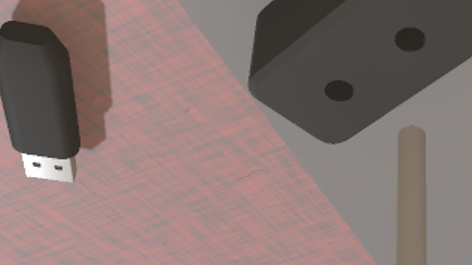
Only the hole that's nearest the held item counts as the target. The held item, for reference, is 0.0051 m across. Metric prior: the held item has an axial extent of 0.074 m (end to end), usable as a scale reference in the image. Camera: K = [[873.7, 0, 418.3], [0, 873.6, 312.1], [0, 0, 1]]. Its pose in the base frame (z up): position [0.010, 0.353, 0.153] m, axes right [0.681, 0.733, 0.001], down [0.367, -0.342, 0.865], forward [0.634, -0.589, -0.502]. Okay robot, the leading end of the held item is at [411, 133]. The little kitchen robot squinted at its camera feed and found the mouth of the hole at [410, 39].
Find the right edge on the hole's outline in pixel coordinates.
[426, 39]

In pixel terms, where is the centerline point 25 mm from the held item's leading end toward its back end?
[411, 247]

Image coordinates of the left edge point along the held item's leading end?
[400, 133]

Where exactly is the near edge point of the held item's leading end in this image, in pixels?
[411, 125]

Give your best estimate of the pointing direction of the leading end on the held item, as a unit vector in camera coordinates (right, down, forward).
[0.00, -0.86, 0.50]

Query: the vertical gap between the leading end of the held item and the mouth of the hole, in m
0.0247 m

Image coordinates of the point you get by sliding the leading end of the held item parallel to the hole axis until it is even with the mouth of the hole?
[412, 37]

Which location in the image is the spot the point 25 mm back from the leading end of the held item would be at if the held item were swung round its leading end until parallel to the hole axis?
[411, 247]

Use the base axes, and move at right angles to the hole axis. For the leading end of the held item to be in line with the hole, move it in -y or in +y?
-y

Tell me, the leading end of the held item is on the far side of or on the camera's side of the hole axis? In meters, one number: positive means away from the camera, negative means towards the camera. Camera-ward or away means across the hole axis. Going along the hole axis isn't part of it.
-0.0006

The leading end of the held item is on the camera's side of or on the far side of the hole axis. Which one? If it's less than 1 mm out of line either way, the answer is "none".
none

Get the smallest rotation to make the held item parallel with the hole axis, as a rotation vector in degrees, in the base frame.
[0, 0, 0]

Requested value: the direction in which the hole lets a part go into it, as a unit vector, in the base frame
[0.00, 0.00, -1.00]

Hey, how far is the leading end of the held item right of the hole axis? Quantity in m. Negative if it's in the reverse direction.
0.0004
